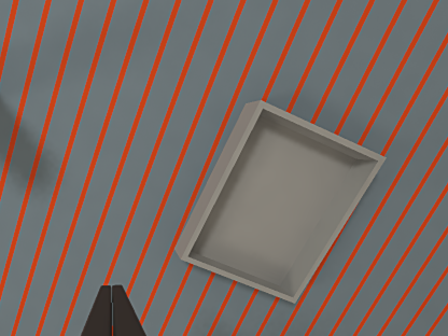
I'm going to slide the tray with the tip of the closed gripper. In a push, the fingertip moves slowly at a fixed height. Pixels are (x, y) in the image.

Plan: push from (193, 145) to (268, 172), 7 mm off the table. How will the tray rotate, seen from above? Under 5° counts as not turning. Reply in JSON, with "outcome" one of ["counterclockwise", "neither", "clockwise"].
{"outcome": "clockwise"}
